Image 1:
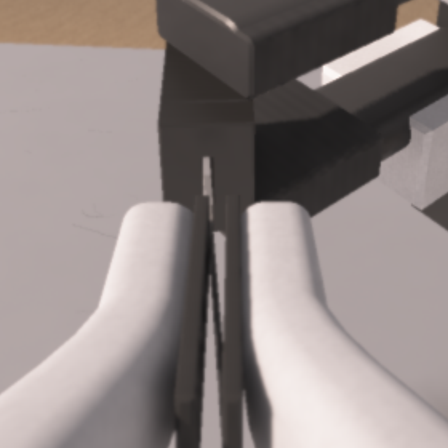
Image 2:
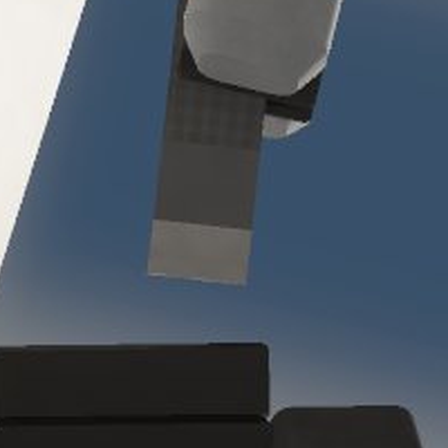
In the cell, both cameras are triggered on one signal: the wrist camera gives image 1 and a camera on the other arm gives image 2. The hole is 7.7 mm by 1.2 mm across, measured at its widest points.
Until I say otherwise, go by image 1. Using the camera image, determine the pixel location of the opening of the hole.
(208, 181)

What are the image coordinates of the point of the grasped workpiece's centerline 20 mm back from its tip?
(214, 292)

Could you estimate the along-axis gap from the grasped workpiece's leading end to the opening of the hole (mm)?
5.7

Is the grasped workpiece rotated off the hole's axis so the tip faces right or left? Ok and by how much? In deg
3° left

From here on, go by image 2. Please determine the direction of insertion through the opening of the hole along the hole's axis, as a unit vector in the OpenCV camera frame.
[0.02, 0.99, -0.14]

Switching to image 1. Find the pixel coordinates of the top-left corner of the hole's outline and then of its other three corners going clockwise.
(203, 159), (211, 159), (212, 203), (204, 203)

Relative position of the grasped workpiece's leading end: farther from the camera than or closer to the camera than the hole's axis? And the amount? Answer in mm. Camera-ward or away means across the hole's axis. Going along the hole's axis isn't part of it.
4.9 mm closer

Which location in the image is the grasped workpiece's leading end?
(206, 182)

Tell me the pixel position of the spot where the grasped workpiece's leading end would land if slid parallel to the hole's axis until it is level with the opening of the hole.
(206, 153)

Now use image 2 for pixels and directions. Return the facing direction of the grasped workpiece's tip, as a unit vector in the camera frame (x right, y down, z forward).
[-0.11, 0.99, -0.09]

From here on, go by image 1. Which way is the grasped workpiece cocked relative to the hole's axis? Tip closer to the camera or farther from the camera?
Farther

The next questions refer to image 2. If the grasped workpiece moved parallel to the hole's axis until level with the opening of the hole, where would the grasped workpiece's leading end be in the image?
(197, 355)

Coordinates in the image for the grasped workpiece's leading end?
(196, 279)

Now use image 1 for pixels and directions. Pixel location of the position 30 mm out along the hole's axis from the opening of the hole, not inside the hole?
(207, 378)

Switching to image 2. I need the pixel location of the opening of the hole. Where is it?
(130, 356)

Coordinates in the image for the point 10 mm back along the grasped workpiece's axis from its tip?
(211, 146)

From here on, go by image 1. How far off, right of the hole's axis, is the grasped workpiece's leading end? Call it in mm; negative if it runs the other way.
-0.2
